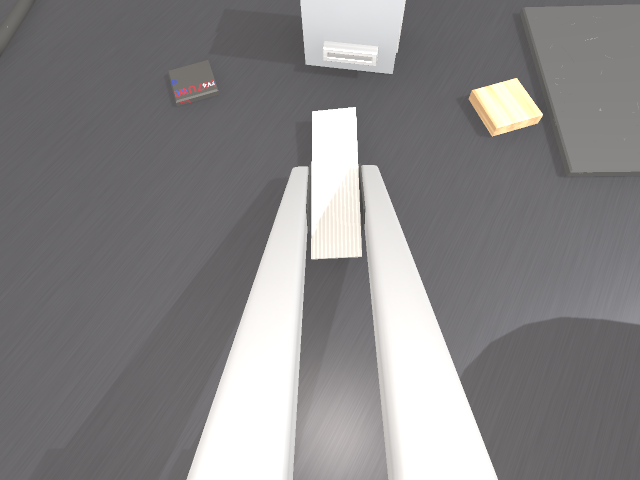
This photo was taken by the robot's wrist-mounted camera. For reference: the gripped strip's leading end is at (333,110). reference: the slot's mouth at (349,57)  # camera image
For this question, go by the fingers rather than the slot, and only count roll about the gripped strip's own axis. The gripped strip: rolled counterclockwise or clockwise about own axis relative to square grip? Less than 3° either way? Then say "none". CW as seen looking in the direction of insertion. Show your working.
Across its tip, its midline runs from (312,112) to (355,107)
Square in the fingers, that would run from (311,110) to (355,109)
So it's rolled about 6° counterclockwise
So: counterclockwise
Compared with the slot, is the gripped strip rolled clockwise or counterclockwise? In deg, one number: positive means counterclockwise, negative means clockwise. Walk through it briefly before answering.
Across its tip, its midline runs from (312,112) to (355,107)
Matched to the slot, that would run from (311,110) to (355,109)
So it's rolled about 6° counterclockwise
So: 6
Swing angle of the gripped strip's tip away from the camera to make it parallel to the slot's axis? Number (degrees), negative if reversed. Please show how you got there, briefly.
If it were straight, the gripped strip would be seen about 48° from end-on
It's seen about 51° from end-on
Its tail end leans 51 - 48 = 3° farther from the camera, so its tip points closer to the camera
So: 3
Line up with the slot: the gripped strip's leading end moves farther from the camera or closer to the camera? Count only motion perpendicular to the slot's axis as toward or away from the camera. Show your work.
Tip at (333,110), slot at (349,57)
Gap along the axis ≈ 24.6 mm
Pushed straight in, it lands at (344,62)
Its miss has a component of 6.0 px farther from the camera
Scale that way ≈ 2.07 px/mm
Offset = 6.0 / 2.07 = 2.9 mm
So: closer
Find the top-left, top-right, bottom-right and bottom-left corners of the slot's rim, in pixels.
(327,53), (371,57), (371,62), (327,57)
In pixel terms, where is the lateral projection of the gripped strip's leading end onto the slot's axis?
(338,105)
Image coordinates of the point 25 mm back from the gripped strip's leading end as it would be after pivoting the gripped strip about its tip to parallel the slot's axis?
(321,165)
